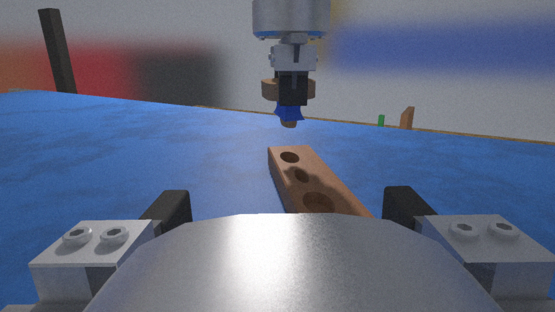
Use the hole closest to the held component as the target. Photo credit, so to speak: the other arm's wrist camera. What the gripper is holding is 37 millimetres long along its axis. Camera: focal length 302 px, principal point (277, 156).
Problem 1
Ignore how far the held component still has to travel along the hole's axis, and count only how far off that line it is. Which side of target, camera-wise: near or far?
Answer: Far.
